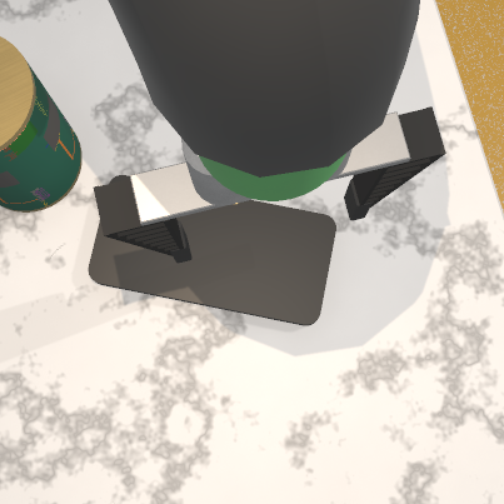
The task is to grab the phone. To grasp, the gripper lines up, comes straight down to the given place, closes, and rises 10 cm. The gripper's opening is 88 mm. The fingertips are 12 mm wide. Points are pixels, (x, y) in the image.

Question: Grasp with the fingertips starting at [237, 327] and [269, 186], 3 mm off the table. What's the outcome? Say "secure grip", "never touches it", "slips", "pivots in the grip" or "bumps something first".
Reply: secure grip
